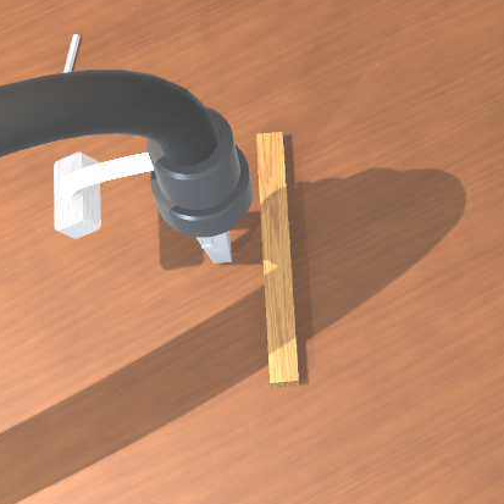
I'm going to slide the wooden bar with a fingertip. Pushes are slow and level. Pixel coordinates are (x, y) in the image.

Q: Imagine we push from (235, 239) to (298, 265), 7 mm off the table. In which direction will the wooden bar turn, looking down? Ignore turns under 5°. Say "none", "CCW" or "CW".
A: none
